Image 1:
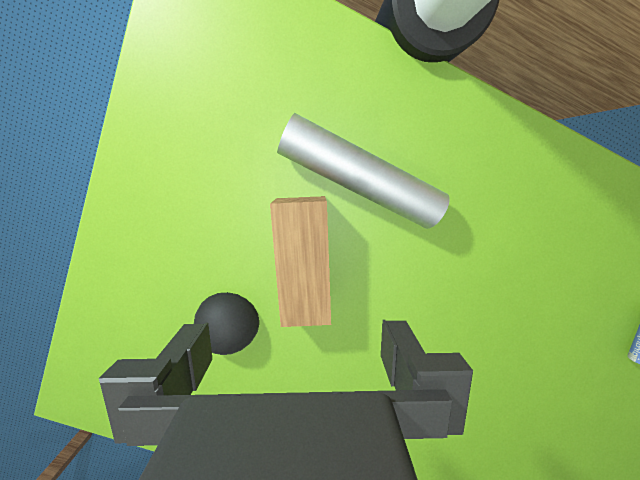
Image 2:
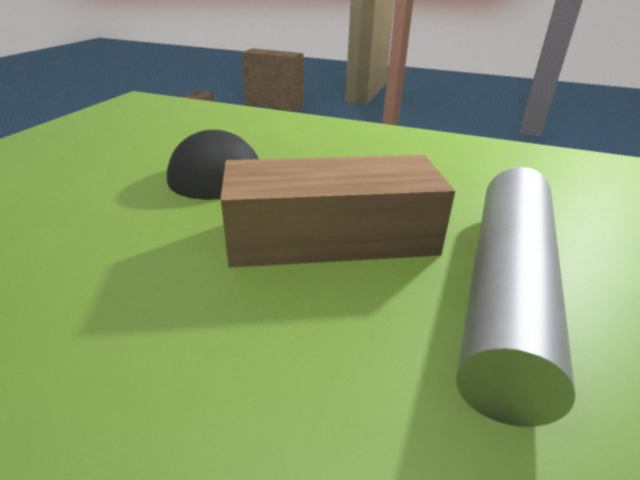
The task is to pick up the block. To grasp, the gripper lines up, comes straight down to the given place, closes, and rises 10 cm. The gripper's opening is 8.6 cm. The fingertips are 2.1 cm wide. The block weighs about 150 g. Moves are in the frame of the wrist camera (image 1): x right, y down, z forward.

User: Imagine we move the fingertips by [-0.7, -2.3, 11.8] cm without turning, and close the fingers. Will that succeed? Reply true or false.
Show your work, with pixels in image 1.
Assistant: Open fingertips: [252, 270] and [346, 269]
Their height above the table: 4.6 cm
Way in: clear.
Between the pads: nothing. They close 0.3 cm short of it.
Answer: false
